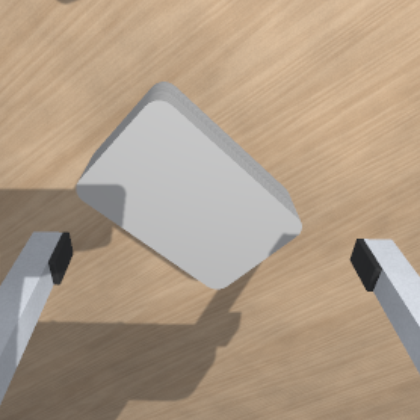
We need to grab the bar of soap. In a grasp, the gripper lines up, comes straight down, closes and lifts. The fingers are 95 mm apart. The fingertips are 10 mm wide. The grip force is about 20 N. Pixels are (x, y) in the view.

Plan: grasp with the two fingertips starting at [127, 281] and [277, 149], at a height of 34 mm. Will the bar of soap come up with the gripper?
No
